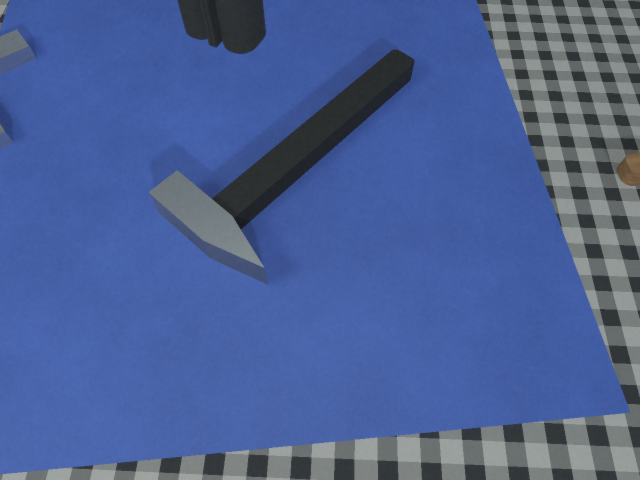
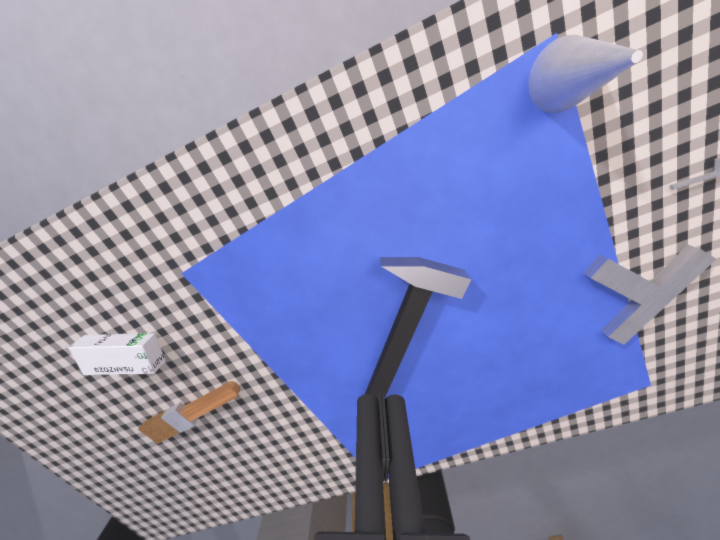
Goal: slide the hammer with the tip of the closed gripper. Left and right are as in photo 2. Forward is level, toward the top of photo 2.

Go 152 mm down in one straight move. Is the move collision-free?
Yes
